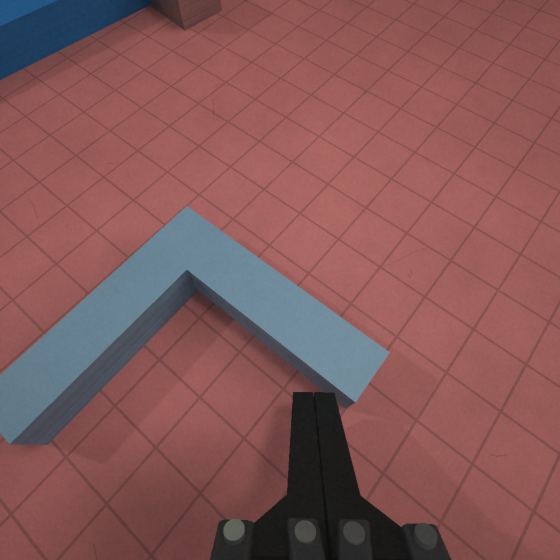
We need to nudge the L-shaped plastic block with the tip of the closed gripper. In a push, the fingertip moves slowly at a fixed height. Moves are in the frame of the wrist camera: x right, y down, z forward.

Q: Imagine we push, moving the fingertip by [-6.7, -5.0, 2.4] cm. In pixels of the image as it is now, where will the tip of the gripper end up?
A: [142, 270]

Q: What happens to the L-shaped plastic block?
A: It slides along with almost no turn.

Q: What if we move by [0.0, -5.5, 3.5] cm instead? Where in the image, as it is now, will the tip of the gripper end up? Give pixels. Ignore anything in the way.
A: [305, 261]

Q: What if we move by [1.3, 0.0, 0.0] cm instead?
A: [350, 414]

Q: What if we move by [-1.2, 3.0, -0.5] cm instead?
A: [276, 513]
